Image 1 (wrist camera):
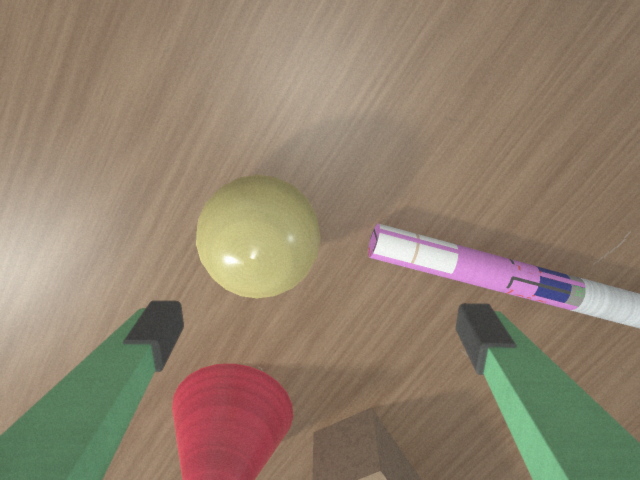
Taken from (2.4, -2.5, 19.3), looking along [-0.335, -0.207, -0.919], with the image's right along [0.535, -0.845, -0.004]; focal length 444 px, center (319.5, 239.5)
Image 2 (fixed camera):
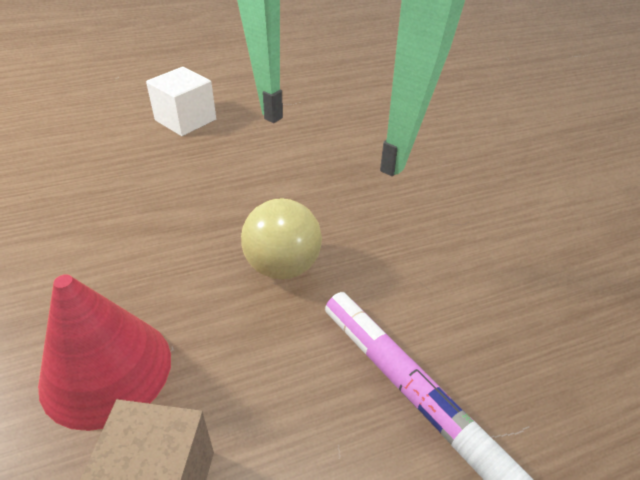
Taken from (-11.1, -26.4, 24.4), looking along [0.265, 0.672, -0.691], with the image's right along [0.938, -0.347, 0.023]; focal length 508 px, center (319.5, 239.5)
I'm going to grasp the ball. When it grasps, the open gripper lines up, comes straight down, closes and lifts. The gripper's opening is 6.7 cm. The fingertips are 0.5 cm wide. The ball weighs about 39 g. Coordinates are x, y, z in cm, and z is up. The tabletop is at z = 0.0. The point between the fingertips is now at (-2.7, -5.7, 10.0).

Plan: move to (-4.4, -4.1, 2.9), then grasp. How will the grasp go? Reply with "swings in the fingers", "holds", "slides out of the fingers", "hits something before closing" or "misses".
holds

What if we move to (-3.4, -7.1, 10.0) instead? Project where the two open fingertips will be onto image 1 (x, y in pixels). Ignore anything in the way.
(221, 359) and (482, 361)

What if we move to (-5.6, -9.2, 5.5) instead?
(267, 347) and (444, 348)
